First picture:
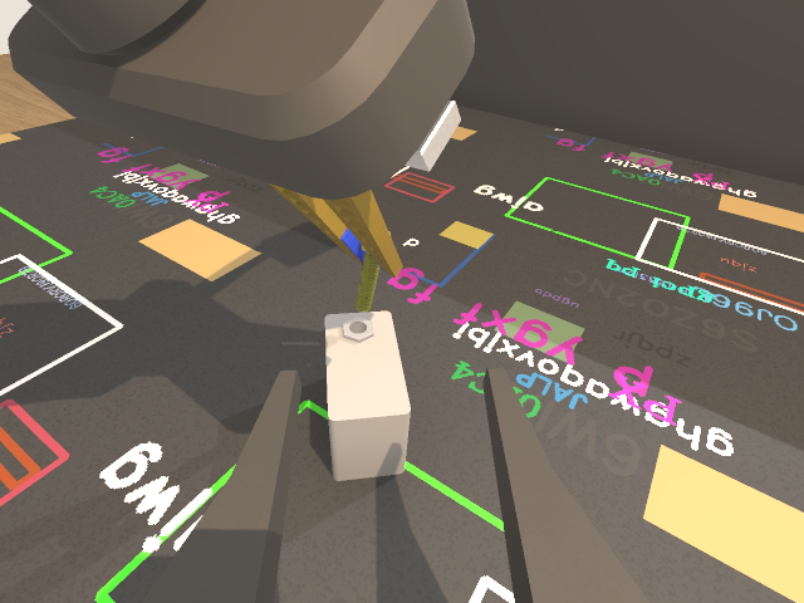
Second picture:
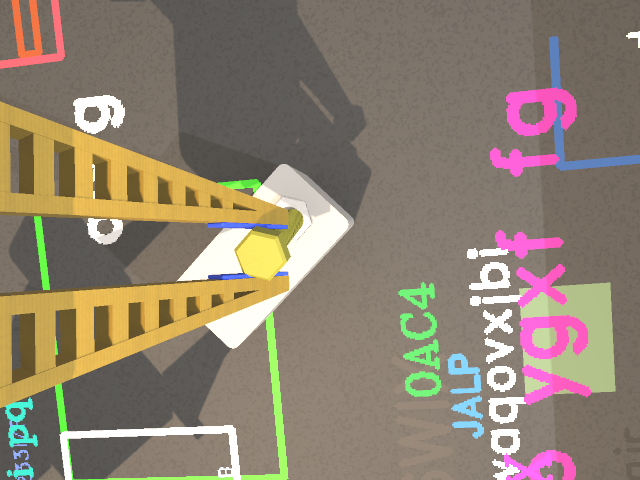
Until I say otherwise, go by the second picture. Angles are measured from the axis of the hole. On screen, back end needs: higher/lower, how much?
Higher, 11°

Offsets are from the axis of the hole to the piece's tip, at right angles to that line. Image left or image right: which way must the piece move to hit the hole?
Image left

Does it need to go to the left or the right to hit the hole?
left

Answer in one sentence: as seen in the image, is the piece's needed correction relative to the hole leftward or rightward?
Its needed correction is leftward.
